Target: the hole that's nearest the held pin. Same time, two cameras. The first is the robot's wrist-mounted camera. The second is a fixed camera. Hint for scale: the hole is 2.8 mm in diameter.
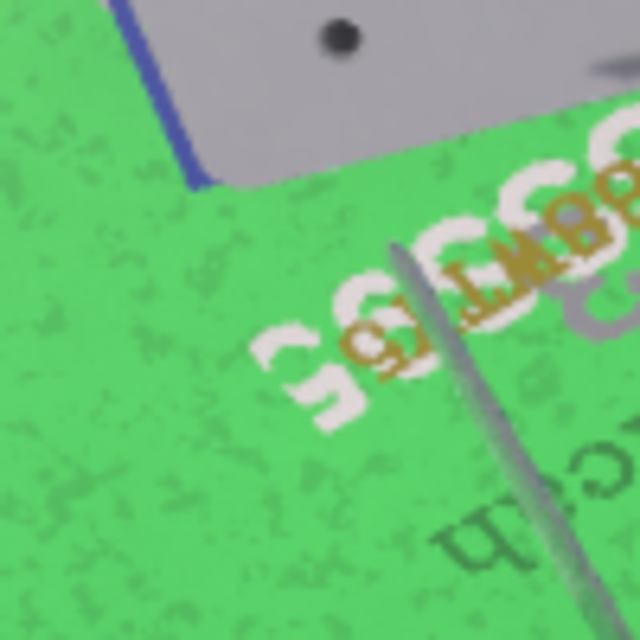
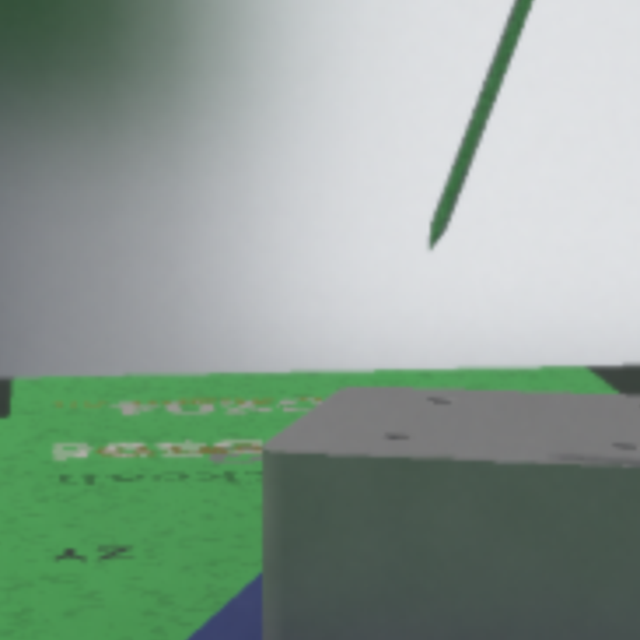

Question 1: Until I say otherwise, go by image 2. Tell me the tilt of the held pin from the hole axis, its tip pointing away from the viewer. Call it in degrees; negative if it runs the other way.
10
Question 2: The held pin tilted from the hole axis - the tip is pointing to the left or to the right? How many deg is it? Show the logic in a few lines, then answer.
Tip at (429, 251)
20 mm back along its center line: (498, 67)
If it were straight, that would be at (431, 53)
The difference has a component of 66.7 px to the right
At about 10.02 px/mm, that's 66.7 / 10.02 = 6.7 mm
Its back end leans asin(6.7 / 20) = 20° that way, so its tip points to the left
Final answer: left, 20 degrees
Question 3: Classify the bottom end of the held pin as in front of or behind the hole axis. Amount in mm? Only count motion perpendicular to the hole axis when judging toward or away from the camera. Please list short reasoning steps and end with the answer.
Image 2: tip at (429, 251), hole at (400, 436)
Image 1: tip at (390, 242), hole at (341, 40)
Let g be the gap along the axis, d the offset away from image 2's camera, and s the offset to the right in image 2
s ≈ 2.8 mm
In image 2 it looks 19.0 mm out along the axis: 0.98 g + 0.18 d = 19.0
In image 1 it looks 12.0 mm out along the axis: 0.47 g - 0.63 d - 0.62 s = 12.0
Solving: g = 20.6 mm, d = -6.5 mm
Final answer: in front, 6.5 mm
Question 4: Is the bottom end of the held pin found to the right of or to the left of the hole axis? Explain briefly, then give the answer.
Tip at (429, 251), hole at (400, 436)
Gap along the axis ≈ 20.6 mm
Pushed straight in, it lands at (427, 448)
Its miss has a component of 26.6 px to the right
Scale that way ≈ 9.46 px/mm
Offset = 26.6 / 9.46 = 2.8 mm
Final answer: right
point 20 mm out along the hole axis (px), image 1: (303, 177)
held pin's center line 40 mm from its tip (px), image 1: (592, 598)
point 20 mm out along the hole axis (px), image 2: (402, 249)
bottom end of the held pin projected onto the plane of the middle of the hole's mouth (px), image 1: (420, 96)
